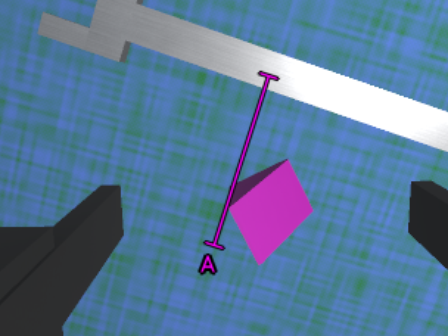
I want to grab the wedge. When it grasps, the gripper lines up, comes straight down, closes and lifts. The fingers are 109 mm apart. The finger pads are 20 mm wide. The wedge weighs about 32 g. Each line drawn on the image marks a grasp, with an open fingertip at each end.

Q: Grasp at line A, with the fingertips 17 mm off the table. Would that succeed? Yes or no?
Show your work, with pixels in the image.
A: Open fingertips: (214, 245) and (268, 75)
Way in: clear.
The fingers overlap it by 22 mm from their tips.
They meet a corner or a slope.
That's too steep for friction to hold.
Answer: No
